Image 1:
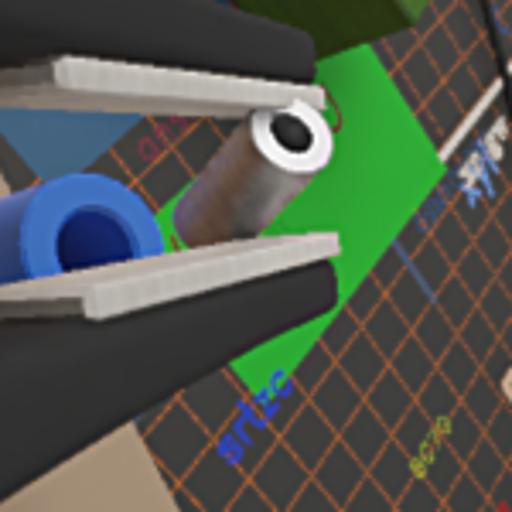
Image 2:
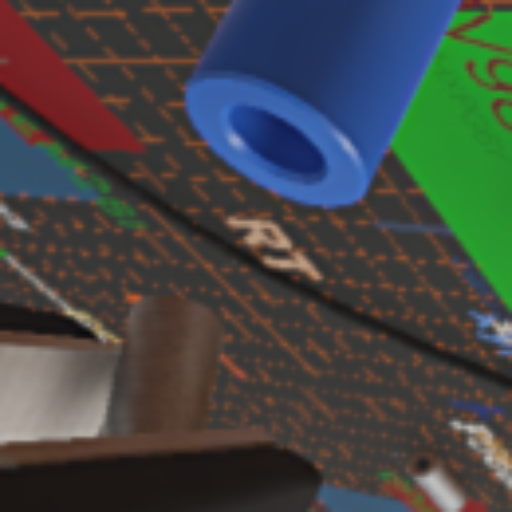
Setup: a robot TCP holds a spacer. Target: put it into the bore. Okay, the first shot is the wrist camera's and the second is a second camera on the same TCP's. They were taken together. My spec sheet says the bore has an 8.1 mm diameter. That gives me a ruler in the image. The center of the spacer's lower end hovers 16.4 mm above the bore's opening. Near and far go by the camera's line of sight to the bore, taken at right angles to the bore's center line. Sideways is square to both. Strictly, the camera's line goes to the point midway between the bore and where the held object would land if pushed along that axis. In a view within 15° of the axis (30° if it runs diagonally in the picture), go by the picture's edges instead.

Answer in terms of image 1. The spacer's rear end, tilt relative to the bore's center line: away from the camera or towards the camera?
towards
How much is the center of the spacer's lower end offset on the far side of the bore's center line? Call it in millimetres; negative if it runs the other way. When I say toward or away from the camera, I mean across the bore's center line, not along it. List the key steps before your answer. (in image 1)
Image 1: tip at (211, 224), bore at (98, 251)
Image 2: tip at (177, 324), bore at (274, 145)
Let g be the gap along the axis, d the offset away from image 1's camera, and s the offset downward in image 1
s ≈ 0.3 mm
In image 1 it looks 9.7 mm out along the axis: 0.56 g + 0.83 d = 9.7
In image 2 it looks 14.9 mm out along the axis: 0.9 g + 0.4 d + 0.19 s = 14.9
Solving: g = 16.1 mm, d = 0.8 mm
=> 0.8
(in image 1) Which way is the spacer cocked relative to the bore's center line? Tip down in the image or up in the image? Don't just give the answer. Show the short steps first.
Tip at (211, 224)
10 mm back along its center line: (257, 173)
If it were straight, that would be at (287, 204)
The difference has a component of 38.0 px up in the image
At about 12.12 px/mm, that's 38.0 / 12.12 = 3.1 mm
Its rear end leans asin(3.1 / 10) = 18° that way, so its tip points down in the image
=> down
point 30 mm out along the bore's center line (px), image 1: (311, 194)
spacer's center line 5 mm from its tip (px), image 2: (165, 379)
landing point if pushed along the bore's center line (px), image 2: (271, 148)
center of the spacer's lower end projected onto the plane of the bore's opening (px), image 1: (104, 253)
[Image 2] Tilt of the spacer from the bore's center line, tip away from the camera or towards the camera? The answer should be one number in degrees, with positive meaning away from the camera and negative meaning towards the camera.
17
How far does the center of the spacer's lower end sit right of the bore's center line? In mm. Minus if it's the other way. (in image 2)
-0.1
